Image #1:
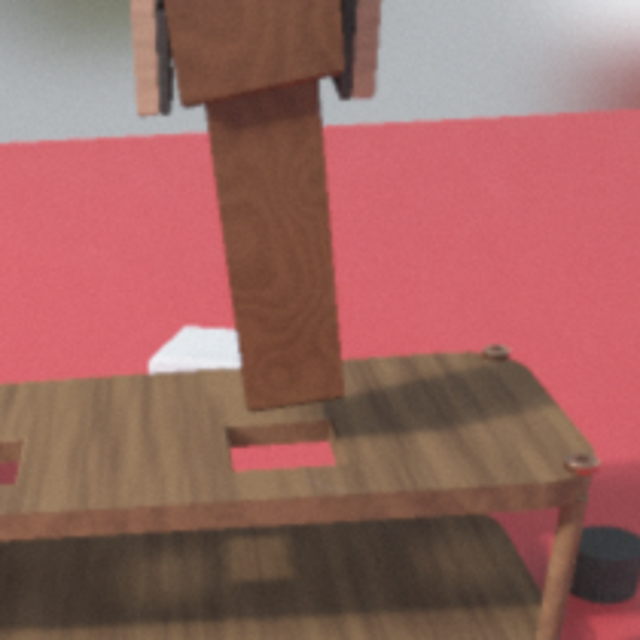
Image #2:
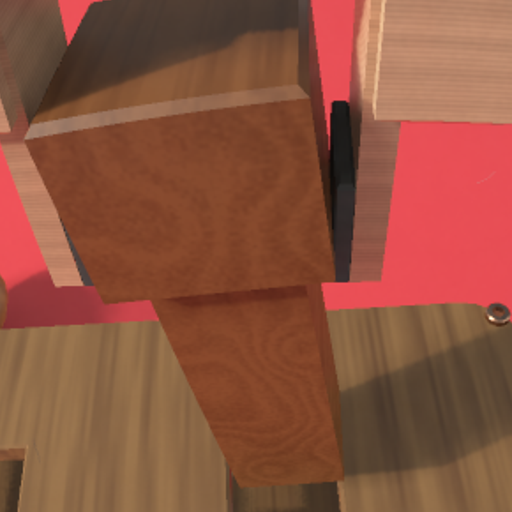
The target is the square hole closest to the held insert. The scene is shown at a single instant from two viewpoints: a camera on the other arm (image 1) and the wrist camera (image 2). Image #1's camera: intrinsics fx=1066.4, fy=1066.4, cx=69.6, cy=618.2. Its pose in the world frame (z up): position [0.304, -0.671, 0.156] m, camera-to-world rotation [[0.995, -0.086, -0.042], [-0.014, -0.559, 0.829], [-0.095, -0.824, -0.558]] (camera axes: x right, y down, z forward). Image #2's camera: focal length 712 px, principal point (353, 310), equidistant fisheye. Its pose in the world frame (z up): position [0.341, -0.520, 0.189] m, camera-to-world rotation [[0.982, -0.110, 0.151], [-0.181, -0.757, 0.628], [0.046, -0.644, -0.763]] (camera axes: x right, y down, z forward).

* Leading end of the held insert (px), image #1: (292, 388)
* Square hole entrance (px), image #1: (283, 442)
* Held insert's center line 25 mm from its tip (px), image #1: (280, 277)
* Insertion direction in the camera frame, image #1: [0.09, 0.82, 0.56]
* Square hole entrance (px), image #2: (284, 482)
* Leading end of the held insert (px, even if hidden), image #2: (292, 441)
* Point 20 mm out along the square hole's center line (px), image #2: (280, 436)
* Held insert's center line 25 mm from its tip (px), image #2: (271, 373)
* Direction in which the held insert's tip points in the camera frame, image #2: [0.08, 0.62, 0.78]
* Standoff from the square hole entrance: 11.0 mm
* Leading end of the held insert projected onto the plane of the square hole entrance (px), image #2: (293, 466)
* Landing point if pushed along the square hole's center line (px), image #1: (291, 434)
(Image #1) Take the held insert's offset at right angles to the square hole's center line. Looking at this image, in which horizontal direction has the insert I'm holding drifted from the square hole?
To the right.
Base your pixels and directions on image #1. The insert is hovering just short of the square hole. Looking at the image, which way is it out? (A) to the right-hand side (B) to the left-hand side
A
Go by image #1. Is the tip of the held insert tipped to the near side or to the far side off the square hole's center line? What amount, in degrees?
2 degrees to the far side
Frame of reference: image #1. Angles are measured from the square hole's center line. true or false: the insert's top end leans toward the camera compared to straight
true
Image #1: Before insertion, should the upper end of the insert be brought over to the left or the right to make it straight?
right
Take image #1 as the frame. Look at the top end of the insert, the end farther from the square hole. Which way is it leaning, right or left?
Left
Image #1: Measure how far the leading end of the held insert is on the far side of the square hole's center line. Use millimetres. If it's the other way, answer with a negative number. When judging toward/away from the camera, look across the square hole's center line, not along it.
4.1
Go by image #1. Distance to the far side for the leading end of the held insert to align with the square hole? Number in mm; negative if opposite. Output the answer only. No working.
-4.1
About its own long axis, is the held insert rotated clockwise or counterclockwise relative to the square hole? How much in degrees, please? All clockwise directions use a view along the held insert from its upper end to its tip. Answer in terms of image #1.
3 degrees clockwise
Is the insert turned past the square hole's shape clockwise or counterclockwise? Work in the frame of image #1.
clockwise
